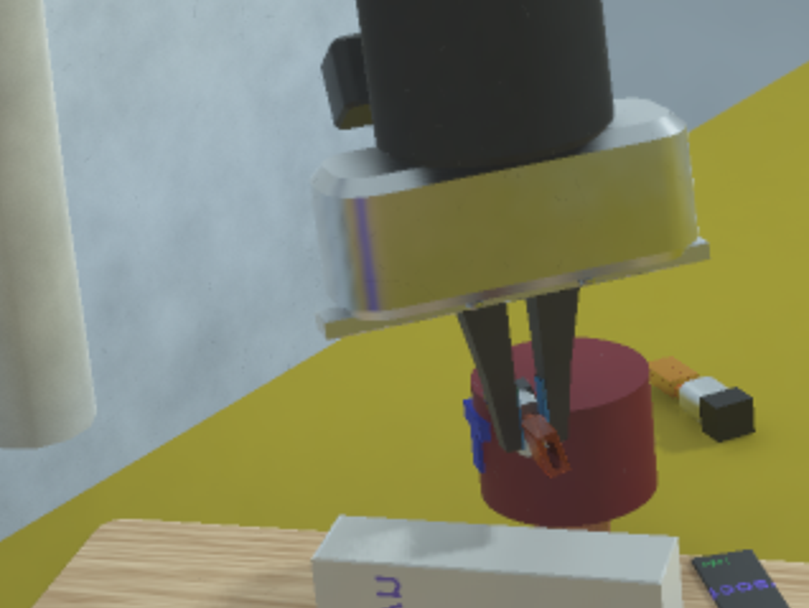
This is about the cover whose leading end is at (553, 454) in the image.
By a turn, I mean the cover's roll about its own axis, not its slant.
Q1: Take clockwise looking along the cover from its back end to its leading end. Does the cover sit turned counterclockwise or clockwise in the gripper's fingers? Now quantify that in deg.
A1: clockwise, 12°

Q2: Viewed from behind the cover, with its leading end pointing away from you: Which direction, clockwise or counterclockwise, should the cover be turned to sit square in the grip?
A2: counterclockwise
